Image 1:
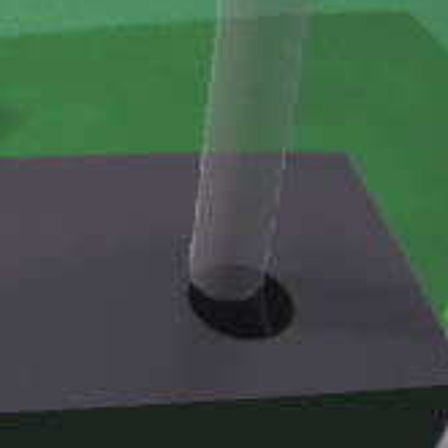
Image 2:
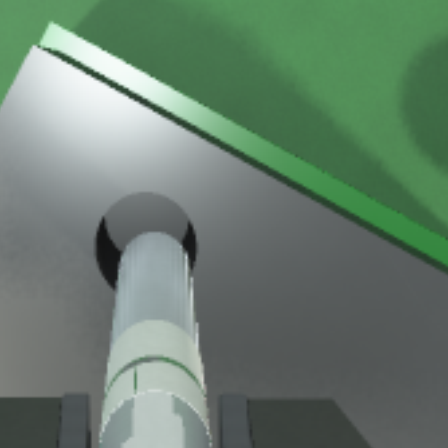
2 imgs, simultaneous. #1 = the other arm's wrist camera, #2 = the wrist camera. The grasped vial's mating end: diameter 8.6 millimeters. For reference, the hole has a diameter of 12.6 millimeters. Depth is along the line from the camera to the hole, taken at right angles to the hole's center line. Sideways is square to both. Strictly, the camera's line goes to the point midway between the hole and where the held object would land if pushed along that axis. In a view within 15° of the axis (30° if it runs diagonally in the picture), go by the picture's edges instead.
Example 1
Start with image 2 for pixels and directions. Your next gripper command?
Swing the grasped vial's tail end 4° toward the top of the picture, pivoting on its tip. Move the grasped vial 2.2 mm toward the top of the picture. Then slide it straight in.
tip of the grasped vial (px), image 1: (225, 279)
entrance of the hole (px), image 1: (241, 301)
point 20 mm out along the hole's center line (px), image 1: (276, 156)
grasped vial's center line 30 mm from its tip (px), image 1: (259, 35)
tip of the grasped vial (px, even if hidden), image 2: (154, 268)
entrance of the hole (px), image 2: (145, 246)
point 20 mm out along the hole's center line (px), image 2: (145, 267)
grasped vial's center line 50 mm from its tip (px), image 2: (155, 391)
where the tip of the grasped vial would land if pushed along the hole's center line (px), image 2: (154, 265)
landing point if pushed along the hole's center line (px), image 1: (222, 292)
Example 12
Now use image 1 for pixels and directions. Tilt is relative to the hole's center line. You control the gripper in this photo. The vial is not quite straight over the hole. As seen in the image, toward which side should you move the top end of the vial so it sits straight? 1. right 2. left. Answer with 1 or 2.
1
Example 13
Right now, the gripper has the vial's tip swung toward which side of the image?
Right
